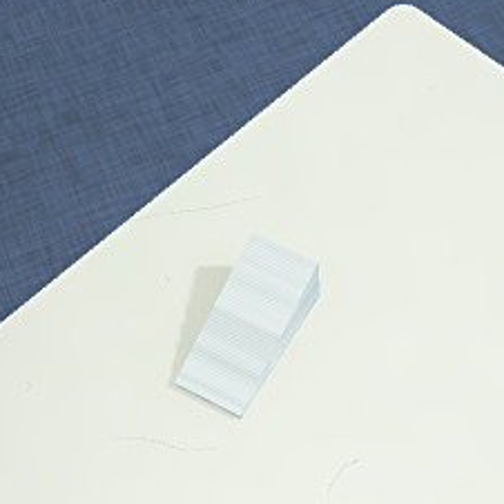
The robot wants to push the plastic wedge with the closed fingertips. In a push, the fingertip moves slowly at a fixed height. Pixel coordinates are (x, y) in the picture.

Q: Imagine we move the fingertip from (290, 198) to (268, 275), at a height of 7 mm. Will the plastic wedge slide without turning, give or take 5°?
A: Yes
